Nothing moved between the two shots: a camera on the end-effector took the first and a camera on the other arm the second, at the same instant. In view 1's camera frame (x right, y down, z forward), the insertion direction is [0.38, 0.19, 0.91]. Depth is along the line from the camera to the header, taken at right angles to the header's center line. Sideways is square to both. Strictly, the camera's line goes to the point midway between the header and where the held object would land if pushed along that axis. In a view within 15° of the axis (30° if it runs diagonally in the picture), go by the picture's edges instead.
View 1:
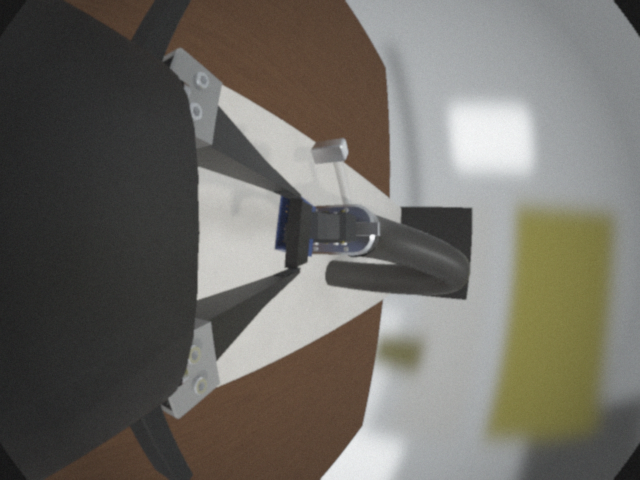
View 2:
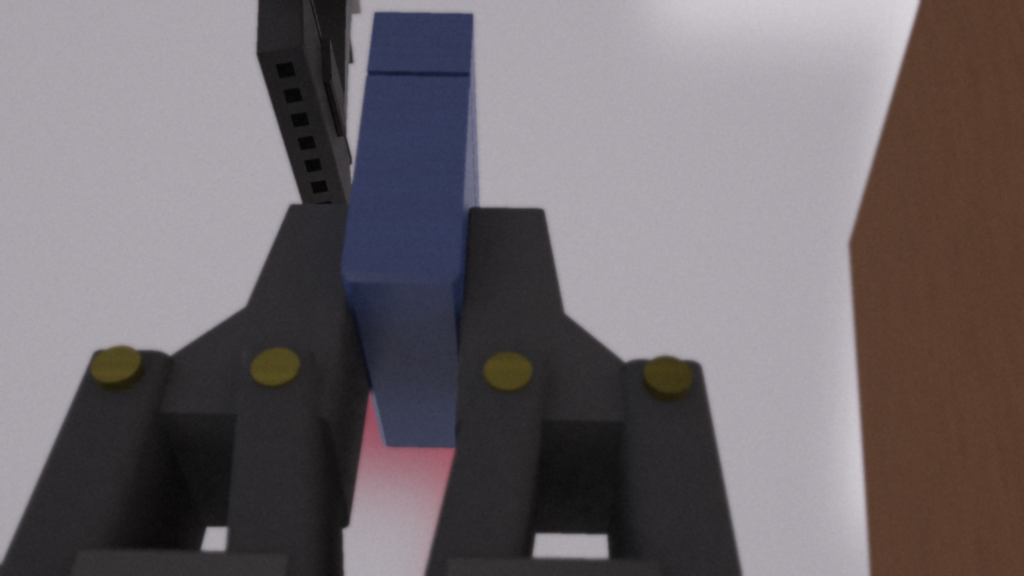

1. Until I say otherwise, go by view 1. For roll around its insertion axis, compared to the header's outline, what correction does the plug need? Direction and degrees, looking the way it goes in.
Counterclockwise 5°

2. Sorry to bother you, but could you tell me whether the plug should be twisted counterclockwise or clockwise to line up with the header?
Counterclockwise

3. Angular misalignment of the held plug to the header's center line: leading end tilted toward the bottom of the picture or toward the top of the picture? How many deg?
up, 7°

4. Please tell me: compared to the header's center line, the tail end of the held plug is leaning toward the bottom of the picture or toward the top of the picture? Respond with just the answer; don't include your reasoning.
down

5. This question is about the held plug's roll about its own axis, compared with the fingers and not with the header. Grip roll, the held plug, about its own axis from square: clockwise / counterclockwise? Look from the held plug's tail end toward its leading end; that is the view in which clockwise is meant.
clockwise

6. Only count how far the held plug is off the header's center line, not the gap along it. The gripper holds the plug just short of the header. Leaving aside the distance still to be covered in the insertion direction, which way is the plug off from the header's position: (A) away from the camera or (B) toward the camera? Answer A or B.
B

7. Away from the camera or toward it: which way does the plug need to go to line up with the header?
away

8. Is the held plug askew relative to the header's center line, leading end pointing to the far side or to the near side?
far side

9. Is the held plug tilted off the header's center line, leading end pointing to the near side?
no

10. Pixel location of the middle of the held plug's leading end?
x=305, y=233

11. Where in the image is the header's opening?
x=284, y=219

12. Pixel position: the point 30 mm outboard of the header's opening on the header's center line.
x=258, y=206

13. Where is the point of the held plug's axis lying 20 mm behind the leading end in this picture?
x=294, y=233

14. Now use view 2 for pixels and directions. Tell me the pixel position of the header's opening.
x=434, y=127

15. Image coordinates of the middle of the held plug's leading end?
x=310, y=154

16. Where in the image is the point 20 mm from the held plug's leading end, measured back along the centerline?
x=307, y=79

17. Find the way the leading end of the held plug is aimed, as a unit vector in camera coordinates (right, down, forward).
[0.15, 0.70, -0.70]

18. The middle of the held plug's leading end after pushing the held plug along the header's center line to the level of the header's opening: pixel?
x=306, y=176

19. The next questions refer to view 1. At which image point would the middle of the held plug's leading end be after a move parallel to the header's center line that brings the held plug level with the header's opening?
x=307, y=235

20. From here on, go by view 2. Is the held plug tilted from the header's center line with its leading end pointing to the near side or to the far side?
near side

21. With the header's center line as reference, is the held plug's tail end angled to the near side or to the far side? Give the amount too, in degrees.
far side, 14°
